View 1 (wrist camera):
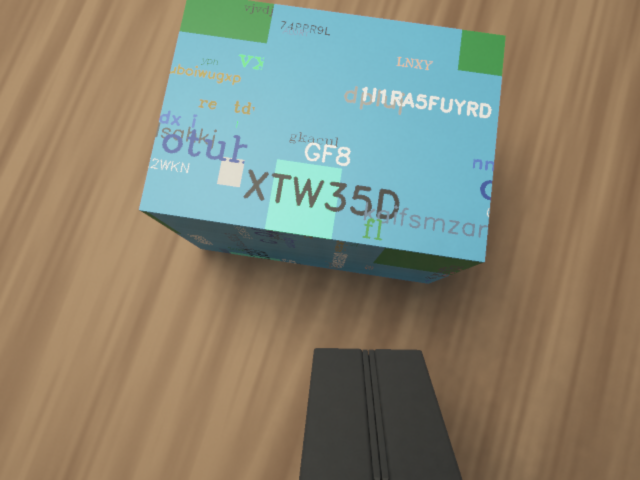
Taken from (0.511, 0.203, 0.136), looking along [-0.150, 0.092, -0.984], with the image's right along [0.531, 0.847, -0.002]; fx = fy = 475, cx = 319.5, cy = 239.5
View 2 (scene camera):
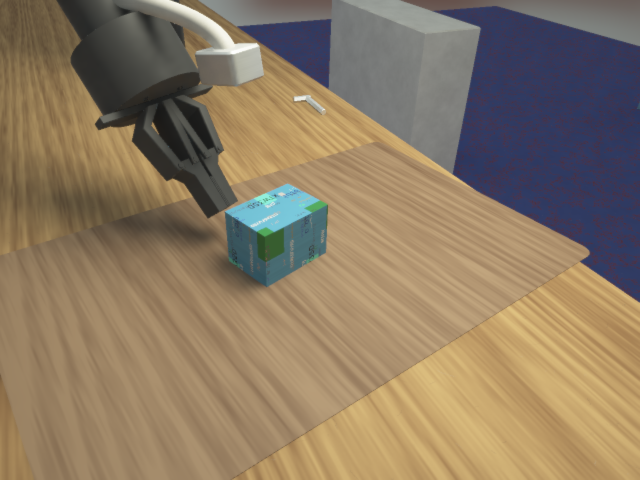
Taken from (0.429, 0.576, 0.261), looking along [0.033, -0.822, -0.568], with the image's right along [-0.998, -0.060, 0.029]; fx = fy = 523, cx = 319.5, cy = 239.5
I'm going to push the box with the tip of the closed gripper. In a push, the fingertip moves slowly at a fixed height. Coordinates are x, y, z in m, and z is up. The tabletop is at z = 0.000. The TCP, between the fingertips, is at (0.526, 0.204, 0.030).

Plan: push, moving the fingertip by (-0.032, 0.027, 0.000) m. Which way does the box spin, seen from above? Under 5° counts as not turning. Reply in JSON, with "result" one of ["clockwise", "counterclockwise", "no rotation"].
{"result": "counterclockwise"}

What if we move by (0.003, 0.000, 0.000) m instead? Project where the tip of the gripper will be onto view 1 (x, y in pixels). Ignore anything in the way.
(372, 396)

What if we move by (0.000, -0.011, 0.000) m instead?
(321, 413)

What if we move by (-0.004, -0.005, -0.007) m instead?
(336, 377)

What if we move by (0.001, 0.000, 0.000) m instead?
(367, 387)

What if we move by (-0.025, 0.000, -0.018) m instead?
(306, 291)

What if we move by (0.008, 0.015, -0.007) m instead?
(434, 375)

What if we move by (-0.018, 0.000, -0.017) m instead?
(320, 313)
